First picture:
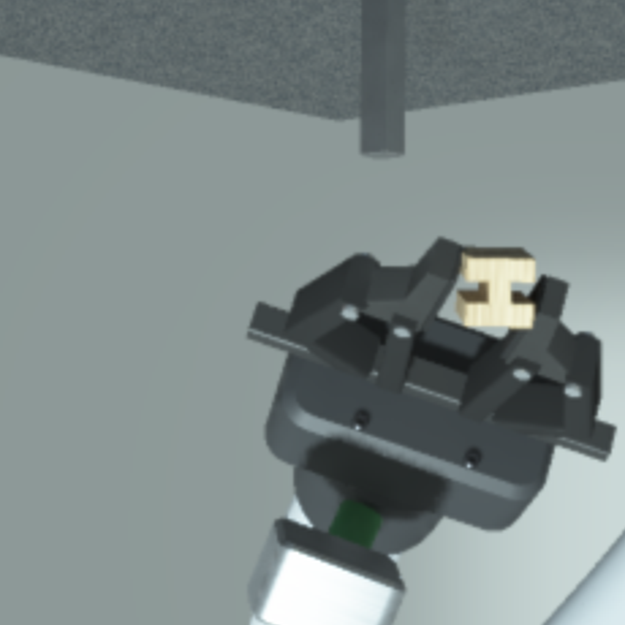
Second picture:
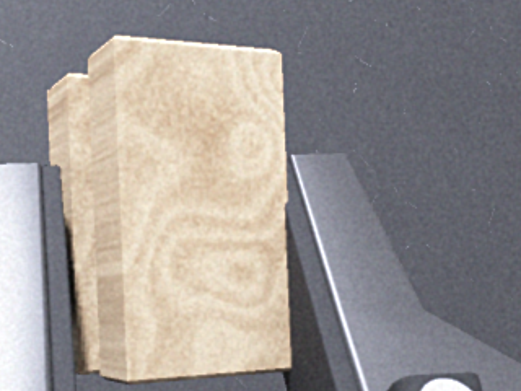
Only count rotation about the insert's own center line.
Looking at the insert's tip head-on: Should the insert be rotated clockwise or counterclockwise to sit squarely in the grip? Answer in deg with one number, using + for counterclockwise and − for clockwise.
-18
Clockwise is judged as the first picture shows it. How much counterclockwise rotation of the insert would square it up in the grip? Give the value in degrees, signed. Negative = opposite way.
-18
